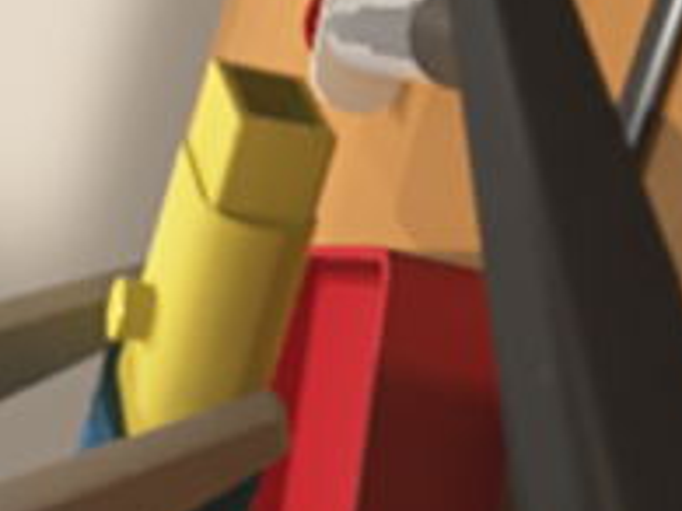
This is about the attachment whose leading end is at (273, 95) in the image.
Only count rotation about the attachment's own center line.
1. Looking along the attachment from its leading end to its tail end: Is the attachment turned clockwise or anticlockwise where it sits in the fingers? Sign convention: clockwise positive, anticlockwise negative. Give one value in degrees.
13

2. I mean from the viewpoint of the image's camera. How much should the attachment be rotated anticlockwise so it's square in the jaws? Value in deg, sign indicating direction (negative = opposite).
13

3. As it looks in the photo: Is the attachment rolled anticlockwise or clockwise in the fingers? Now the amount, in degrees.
13° clockwise
